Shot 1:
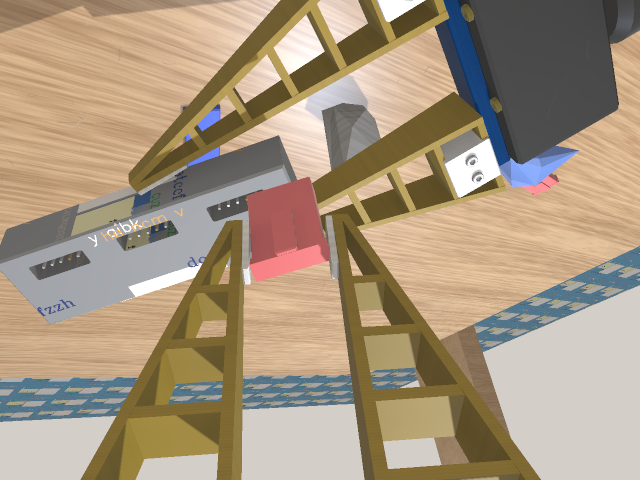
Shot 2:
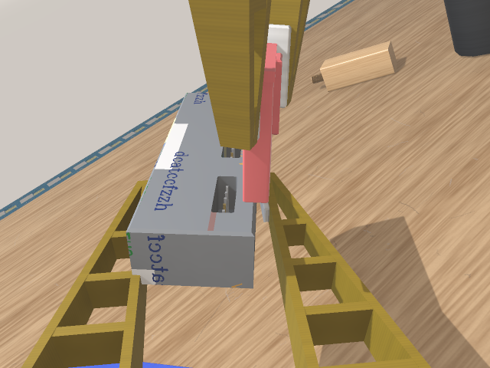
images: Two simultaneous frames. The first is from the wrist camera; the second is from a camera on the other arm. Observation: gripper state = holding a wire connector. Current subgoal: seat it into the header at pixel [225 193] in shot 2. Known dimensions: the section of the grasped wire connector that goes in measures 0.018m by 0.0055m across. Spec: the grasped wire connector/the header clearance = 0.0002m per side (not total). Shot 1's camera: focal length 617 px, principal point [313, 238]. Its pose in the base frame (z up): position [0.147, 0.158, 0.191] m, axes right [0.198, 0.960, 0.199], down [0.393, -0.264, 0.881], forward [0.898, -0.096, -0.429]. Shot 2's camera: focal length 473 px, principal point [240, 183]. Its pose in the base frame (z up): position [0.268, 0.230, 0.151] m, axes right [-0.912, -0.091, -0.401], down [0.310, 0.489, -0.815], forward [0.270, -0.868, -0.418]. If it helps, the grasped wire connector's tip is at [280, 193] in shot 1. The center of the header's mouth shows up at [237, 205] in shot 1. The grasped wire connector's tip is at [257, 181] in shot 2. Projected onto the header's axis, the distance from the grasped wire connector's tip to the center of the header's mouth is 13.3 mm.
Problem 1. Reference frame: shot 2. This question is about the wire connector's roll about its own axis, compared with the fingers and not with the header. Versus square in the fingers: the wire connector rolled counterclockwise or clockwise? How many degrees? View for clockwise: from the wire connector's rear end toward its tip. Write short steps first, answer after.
Across its tip, its midline runs from [245, 181] to [269, 182]
Square in the fingers, that would run from [246, 179] to [269, 183]
So it's rolled about 15° counterclockwise
Final answer: Counterclockwise, 15 deg

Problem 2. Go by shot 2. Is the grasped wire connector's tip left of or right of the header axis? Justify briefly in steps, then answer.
Tip at [257, 181], header at [225, 193]
Gap along the axis ≈ 13.3 mm
Pushed straight in, it lands at [256, 229]
Its miss has a component of 31.1 px right
Scale that way ≈ 3.91 px/mm
Offset = 31.1 / 3.91 = 8.0 mm
Final answer: Right

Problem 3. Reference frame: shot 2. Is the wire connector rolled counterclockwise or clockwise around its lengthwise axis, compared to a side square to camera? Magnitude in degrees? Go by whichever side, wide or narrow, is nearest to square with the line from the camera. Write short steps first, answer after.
Across its tip, its midline runs from [245, 181] to [269, 182]
Square to the camera, that would run from [245, 181] to [269, 181]
So it's rolled about 2° clockwise
Final answer: Clockwise, 2 deg

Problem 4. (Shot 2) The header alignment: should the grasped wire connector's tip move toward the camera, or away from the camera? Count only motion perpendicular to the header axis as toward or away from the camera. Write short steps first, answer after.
Shot 2: tip at [257, 181], header at [225, 193]
Shot 1: tip at [280, 193], header at [237, 205]
Let g be the gap along the axis, d the offset away from shot 2's camera, and s the offset to the right in shot 2
s ≈ 7.9 mm
In shot 2 it looks 2.5 mm out along the axis: 0.85 g + 0.53 d - 0.02 s = 2.5
In shot 1 it looks 11.9 mm across the axis (right is positive): -0.92 d - 0.38 s = 11.9
Solving: g = 13.2 mm, d = -16.2 mm
Final answer: Away

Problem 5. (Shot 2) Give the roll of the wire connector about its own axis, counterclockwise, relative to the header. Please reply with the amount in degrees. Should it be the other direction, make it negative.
-2

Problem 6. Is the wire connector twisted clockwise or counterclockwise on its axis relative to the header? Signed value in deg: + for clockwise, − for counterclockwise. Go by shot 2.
+2
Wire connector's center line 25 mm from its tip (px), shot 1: [289, 252]
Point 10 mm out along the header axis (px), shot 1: [238, 226]
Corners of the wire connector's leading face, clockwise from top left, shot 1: [246, 194], [309, 175], [314, 191], [253, 209]
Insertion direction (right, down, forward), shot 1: [-0.12, -0.64, 0.76]
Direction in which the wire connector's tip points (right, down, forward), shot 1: [-0.12, -0.64, 0.76]
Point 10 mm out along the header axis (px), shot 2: [224, 160]
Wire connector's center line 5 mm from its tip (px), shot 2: [258, 162]
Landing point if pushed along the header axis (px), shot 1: [277, 166]

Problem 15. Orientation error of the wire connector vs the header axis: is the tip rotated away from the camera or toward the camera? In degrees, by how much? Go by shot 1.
0 deg
